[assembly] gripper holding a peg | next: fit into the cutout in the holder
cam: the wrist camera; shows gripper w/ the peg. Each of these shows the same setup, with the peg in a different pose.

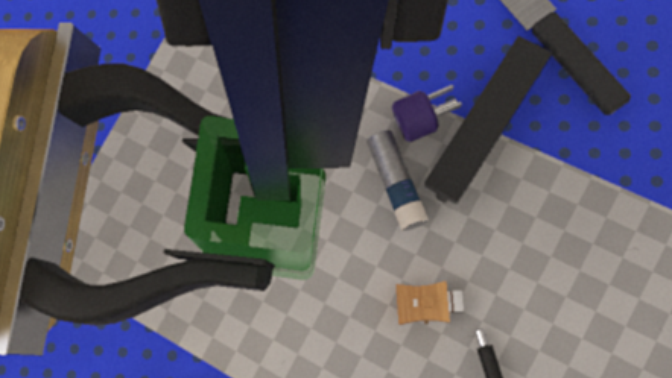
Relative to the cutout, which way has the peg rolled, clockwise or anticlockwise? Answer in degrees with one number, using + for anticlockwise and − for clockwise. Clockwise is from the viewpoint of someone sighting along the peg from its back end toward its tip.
8.1
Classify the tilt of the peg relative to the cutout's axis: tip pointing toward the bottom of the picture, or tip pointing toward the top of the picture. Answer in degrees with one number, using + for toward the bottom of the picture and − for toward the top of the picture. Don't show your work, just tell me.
1.1
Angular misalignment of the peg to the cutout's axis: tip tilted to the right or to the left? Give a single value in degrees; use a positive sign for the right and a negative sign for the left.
-0.2

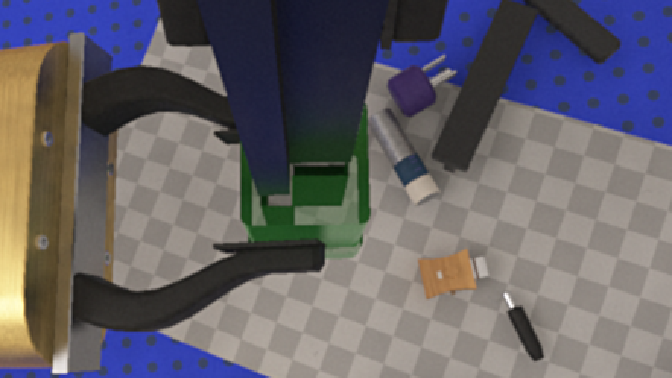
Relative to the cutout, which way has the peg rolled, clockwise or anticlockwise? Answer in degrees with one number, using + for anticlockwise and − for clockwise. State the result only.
0.0
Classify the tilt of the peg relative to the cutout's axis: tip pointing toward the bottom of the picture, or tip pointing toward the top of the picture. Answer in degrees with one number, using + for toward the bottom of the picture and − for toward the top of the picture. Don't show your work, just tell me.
0.0
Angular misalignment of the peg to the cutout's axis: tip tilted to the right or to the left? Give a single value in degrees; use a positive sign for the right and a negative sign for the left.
0.0

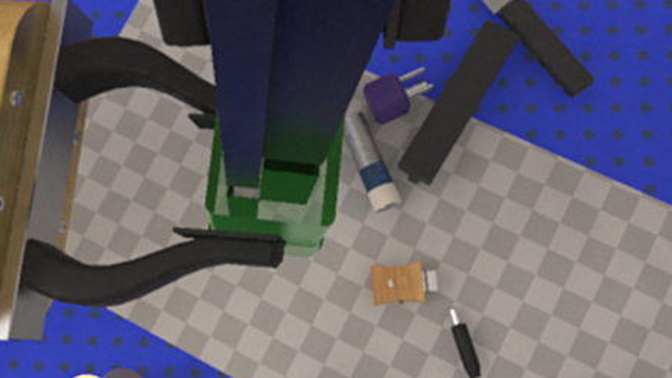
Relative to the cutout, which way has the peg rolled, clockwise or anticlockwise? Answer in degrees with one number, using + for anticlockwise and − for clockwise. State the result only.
0.0
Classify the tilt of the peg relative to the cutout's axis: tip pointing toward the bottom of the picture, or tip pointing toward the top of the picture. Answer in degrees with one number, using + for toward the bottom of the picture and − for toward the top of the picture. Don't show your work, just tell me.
0.0
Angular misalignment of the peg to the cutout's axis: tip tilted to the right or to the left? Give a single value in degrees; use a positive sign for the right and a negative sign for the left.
-0.2

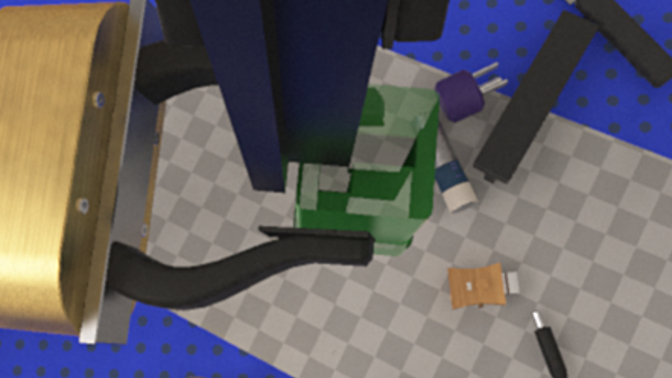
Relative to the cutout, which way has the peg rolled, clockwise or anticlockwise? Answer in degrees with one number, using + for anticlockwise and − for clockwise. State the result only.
-0.1
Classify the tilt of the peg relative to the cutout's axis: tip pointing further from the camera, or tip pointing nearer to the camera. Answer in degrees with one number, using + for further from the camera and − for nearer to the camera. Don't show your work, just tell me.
0.0
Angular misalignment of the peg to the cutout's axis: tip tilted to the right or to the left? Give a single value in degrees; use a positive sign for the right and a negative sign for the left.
0.0
